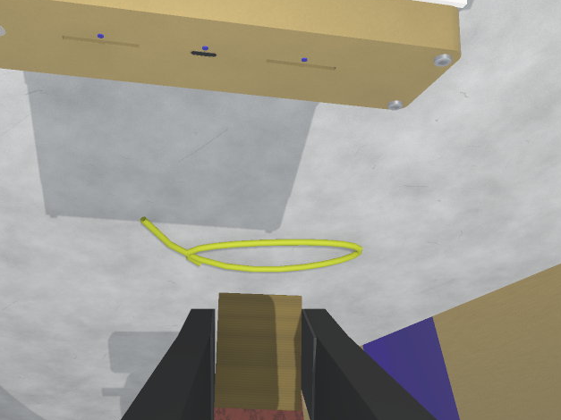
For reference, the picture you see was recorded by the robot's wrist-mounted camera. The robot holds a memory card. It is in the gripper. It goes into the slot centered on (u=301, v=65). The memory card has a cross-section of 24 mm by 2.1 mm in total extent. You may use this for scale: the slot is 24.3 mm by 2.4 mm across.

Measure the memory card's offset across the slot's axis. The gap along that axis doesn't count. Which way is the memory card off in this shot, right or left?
It's off to the left.
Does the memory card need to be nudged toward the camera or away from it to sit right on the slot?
Away from it
